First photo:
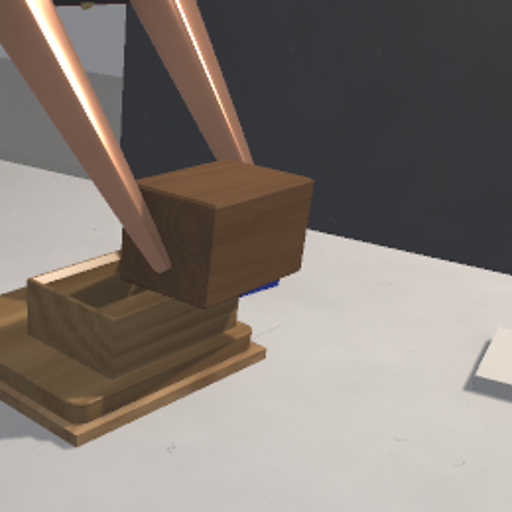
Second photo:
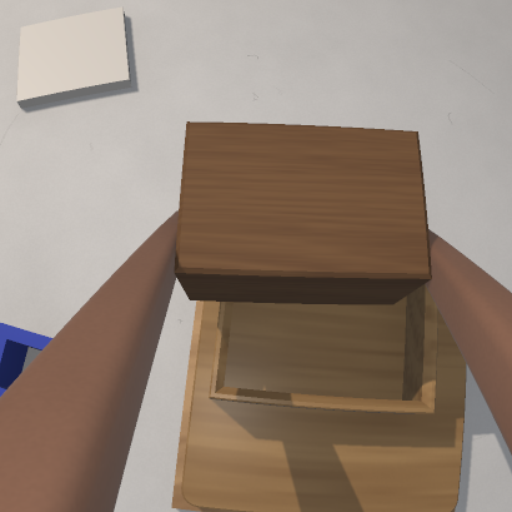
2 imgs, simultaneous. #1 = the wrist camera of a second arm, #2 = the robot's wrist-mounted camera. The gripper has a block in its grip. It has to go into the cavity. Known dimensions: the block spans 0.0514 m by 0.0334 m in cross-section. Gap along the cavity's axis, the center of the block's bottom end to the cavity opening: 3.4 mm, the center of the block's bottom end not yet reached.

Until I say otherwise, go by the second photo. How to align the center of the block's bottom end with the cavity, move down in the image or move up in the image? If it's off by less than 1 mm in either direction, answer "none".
Down

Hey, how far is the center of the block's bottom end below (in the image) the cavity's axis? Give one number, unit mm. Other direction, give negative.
-22.7

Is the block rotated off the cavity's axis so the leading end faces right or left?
Right

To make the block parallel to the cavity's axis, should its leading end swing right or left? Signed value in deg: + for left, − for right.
+2.6

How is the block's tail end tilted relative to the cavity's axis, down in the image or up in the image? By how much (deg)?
Down, 1.1°

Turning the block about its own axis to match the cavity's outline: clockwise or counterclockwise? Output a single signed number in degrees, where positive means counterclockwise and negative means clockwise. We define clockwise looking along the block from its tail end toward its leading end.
-4.2

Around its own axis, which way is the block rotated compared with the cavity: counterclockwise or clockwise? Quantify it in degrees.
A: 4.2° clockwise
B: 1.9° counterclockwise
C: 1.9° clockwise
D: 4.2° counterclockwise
D

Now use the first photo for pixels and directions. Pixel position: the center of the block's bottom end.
(211, 276)

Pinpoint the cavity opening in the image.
(136, 275)

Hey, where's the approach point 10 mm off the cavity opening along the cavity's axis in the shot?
(137, 246)

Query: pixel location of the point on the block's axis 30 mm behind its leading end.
(222, 182)

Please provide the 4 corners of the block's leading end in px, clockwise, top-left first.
(123, 280), (218, 248), (296, 272), (204, 309)

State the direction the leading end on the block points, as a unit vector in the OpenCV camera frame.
[-0.05, 0.89, 0.45]

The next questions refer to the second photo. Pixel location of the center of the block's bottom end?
(293, 240)

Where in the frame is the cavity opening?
(332, 329)

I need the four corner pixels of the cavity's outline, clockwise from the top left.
(238, 254), (427, 275), (424, 400), (223, 386)

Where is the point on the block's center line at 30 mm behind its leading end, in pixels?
(306, 196)

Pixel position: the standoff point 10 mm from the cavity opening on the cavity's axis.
(341, 323)

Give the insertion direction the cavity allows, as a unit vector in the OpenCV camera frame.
[-0.05, 0.34, 0.94]

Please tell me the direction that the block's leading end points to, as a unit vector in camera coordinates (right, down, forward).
[0.00, 0.32, 0.95]

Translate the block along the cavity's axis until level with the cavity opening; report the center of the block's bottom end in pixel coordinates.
(291, 244)

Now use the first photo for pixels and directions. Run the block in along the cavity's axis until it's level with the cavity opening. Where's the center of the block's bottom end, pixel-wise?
(211, 286)

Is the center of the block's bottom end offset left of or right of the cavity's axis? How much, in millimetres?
Right, 24.4 mm

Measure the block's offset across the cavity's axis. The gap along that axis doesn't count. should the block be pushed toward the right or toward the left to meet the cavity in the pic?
toward the left

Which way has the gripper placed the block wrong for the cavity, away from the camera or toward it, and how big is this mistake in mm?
Toward the camera, 4.9 mm.

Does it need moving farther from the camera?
Yes.
